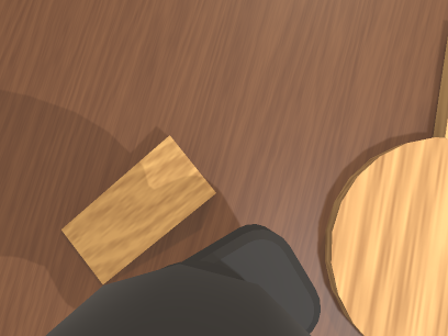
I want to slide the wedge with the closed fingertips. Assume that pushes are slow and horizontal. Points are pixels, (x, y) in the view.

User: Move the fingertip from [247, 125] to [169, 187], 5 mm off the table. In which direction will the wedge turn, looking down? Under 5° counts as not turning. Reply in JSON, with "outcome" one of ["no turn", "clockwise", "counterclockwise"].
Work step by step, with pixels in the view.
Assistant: In the view, it goes mostly left.
The center of mass is at [152, 199].
The push's line passes through the center of mass.
Pushing left, through the center of mass, slides it with almost no turn.
Answer: {"outcome": "no turn"}
